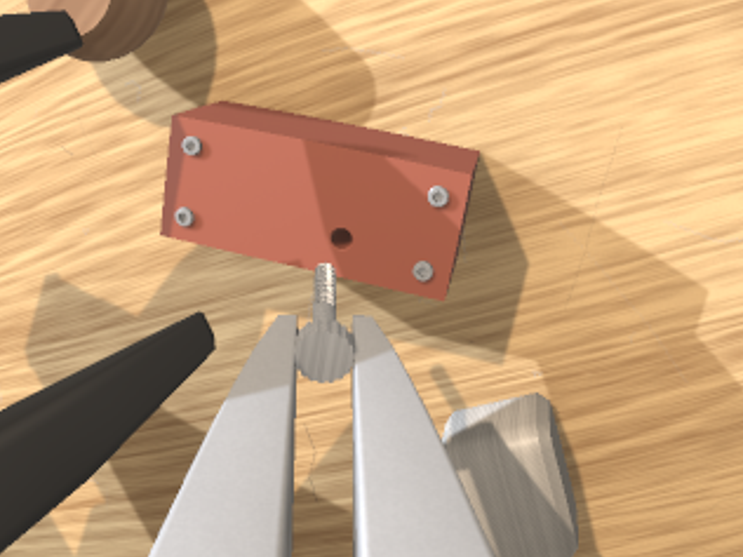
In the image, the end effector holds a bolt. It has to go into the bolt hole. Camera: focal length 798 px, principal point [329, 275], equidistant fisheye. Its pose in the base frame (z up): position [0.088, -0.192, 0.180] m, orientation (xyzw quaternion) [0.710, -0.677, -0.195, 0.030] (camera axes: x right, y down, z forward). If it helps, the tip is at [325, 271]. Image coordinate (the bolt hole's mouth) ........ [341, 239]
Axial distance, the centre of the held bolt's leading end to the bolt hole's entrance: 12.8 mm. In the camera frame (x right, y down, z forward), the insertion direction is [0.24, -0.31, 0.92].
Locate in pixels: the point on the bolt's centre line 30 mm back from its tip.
[324, 356]
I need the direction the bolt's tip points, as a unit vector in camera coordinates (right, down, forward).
[0.00, -0.44, 0.90]
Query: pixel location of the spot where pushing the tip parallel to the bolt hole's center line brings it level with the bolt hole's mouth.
[340, 252]
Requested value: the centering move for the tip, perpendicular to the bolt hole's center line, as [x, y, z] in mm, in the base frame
[2.8, -0.2, 0.0]
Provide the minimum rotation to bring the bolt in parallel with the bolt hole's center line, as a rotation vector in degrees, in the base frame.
[-14, 8, 0]
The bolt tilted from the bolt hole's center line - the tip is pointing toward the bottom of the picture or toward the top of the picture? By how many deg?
Up, 8 deg
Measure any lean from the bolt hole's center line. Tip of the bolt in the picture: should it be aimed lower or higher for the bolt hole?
lower
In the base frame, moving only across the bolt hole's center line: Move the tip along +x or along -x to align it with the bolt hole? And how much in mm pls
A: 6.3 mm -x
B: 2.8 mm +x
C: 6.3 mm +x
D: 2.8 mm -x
B
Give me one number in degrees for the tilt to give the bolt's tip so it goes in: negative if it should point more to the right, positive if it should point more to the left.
-13°
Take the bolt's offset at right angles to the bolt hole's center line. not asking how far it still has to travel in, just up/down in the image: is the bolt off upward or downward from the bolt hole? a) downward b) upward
a
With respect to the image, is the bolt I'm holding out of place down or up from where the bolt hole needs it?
down
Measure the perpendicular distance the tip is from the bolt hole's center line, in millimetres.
2.8 mm
